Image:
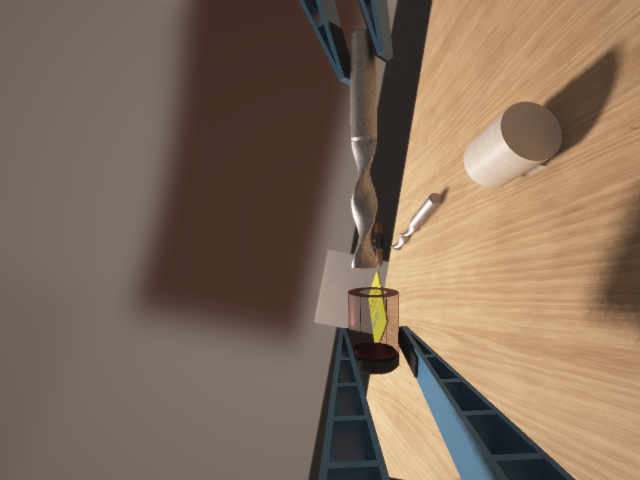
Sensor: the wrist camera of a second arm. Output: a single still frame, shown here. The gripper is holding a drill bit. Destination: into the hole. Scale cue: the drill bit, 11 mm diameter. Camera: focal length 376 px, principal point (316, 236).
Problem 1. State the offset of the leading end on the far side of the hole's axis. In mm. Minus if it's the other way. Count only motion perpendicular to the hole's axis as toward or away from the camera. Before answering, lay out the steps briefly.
Leading end at (364, 267), hole at (373, 292)
Gap along the axis ≈ 10.7 mm
Pushed straight in, it lands at (365, 292)
Its miss has a component of 0.0 px further from the camera
Scale that way ≈ 0.49 px/mm
Offset = 0.0 / 0.49 = 0.0 mm
Answer: 0.0
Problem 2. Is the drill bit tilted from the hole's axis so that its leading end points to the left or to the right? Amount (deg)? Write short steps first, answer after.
Leading end at (364, 267)
50 mm back along its center line: (364, 150)
If it were straight, that would be at (363, 150)
The difference has a component of 0.7 px to the right
At about 2.38 px/mm, that's 0.7 / 2.38 = 0.3 mm
Its back end leans asin(0.3 / 50) = 0° that way
Answer: 0°
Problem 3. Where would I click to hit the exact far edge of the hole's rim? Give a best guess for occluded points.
(373, 289)
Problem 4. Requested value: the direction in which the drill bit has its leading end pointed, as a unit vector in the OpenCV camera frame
[0.01, 1.00, 0.07]
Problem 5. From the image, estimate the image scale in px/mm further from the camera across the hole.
0.5
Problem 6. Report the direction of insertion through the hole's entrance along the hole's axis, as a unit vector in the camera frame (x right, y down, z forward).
[0.02, 1.00, 0.06]
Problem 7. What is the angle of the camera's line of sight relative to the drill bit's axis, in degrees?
81°
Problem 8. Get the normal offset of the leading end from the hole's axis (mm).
3.5 mm
